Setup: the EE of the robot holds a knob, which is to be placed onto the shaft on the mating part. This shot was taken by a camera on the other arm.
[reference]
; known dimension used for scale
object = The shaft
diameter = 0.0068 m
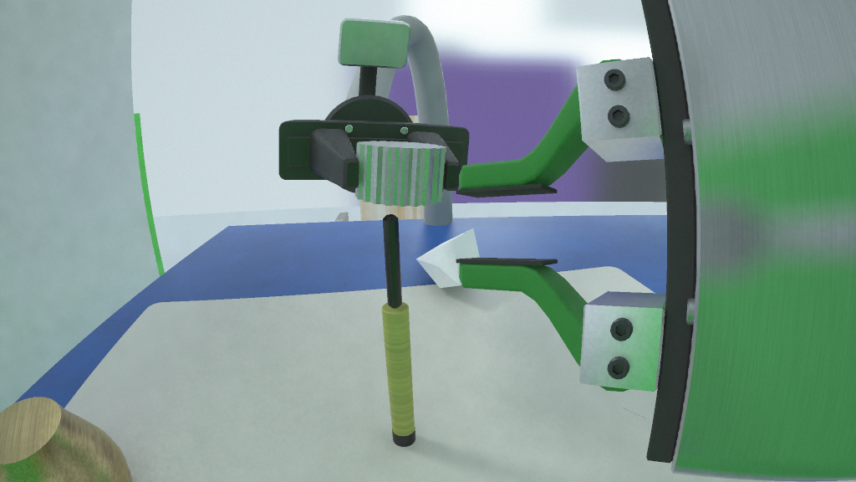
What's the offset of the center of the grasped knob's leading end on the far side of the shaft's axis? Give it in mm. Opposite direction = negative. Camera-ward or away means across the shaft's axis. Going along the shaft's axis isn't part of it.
-7.2
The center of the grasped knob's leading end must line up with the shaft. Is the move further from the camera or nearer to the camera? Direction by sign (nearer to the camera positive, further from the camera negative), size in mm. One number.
-7.2
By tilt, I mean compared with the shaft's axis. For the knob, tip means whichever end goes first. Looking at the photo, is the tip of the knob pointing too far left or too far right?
It's pointing too far left.
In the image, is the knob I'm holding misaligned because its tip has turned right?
No
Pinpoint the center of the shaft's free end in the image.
(390, 215)
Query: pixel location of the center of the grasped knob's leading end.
(398, 197)
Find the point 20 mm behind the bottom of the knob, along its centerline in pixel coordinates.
(401, 148)
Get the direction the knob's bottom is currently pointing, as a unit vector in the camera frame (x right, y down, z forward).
[-0.06, 0.95, 0.30]
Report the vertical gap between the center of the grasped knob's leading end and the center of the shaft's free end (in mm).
9.5 mm
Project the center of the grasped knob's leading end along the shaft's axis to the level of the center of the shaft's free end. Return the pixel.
(399, 219)
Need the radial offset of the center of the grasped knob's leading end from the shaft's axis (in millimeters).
8.2 mm
